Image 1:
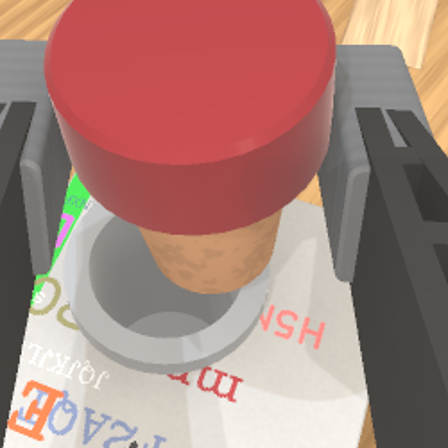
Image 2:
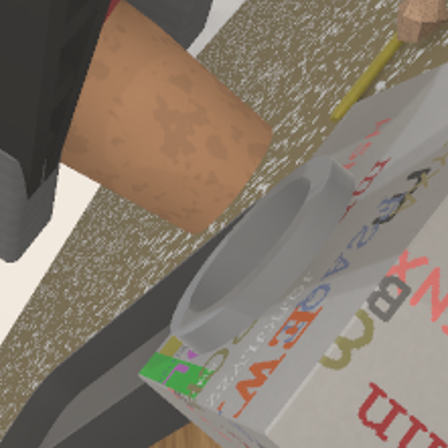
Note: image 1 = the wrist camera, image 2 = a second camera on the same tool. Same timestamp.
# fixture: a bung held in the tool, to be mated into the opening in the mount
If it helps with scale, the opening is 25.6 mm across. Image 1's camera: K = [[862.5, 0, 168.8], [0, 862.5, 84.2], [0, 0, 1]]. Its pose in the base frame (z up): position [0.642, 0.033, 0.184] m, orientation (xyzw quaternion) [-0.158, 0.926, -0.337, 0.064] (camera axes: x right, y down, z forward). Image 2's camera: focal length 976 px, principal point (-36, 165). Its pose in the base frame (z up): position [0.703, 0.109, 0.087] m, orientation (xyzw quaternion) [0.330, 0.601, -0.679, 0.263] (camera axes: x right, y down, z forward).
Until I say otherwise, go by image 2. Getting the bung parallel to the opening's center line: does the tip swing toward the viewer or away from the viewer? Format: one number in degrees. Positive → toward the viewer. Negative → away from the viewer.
3
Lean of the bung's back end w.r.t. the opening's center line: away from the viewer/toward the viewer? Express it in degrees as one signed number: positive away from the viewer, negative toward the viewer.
-3
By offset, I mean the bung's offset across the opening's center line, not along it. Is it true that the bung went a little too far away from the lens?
Yes
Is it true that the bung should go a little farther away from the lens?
No
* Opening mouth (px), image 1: (166, 263)
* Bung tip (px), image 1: (212, 236)
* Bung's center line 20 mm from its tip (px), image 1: (203, 164)
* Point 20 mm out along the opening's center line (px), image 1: (164, 197)
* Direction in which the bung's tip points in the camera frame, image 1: [0.10, 0.65, 0.76]
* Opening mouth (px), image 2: (247, 244)
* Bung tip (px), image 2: (230, 180)
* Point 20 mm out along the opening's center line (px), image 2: (140, 155)
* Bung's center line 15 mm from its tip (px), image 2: (147, 122)
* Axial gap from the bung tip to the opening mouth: 7 mm
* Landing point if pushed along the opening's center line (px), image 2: (267, 211)
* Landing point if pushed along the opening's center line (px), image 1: (211, 259)
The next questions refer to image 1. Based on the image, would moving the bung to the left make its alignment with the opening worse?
No
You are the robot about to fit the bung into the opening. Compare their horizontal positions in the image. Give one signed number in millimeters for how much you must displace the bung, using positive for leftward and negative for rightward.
+7 mm
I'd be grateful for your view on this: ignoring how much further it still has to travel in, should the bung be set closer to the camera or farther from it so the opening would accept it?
closer
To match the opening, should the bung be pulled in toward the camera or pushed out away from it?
Pulled in
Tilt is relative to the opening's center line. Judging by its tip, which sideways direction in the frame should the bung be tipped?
Left
